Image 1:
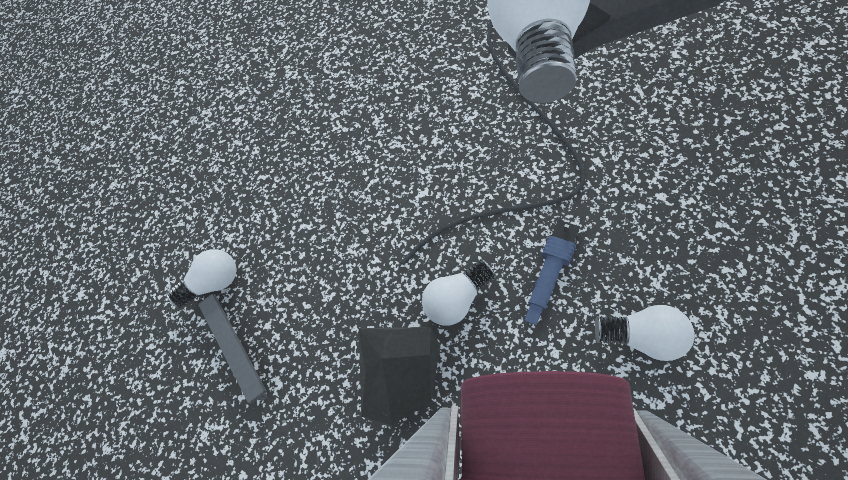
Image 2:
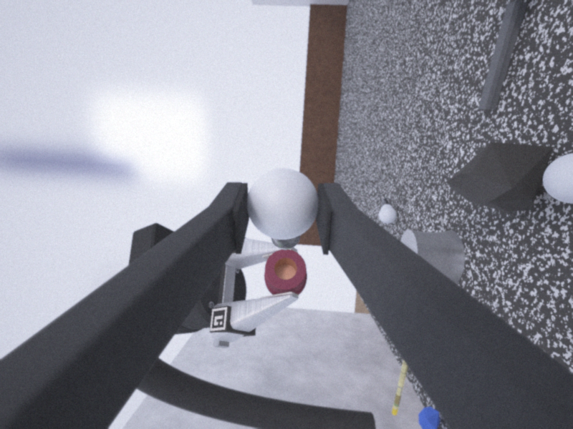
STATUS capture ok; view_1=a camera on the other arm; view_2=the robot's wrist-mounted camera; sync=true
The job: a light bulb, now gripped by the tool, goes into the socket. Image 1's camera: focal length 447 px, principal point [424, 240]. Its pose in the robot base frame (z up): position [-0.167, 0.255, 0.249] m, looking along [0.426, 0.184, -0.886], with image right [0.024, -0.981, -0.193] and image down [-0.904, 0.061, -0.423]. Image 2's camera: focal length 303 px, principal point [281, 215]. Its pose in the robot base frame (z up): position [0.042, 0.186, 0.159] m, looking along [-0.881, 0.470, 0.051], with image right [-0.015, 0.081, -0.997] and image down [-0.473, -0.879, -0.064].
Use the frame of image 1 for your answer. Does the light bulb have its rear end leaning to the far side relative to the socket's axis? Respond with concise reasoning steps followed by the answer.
Leading end at [547, 85]
20 mm back along its center line: [541, 24]
If it were straight, that would be at [540, 26]
The difference has a component of 1.9 px to the near side
At about 3.2 px/mm, that's 1.9 / 3.2 = 0.6 mm
Its rear end leans asin(0.6 / 20) = 2° that way, so its leading end points to the far side
So: No
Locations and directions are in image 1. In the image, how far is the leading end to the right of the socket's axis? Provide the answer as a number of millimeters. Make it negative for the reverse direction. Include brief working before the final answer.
Leading end at [547, 85], socket at [541, 383]
Gap along the axis ≈ 69.3 mm
Pushed straight in, it lands at [584, 384]
Its miss has a component of 43.1 px right
Scale that way ≈ 5.92 px/mm
Offset = 43.1 / 5.92 = 7.3 mm
So: +7.3
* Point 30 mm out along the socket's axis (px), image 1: [528, 231]
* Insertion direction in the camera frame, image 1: [-0.02, 0.90, -0.42]
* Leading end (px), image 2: [285, 236]
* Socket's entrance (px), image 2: [285, 268]
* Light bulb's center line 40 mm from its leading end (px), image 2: [281, 190]
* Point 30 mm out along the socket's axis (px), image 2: [285, 252]
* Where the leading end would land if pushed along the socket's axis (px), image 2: [286, 279]
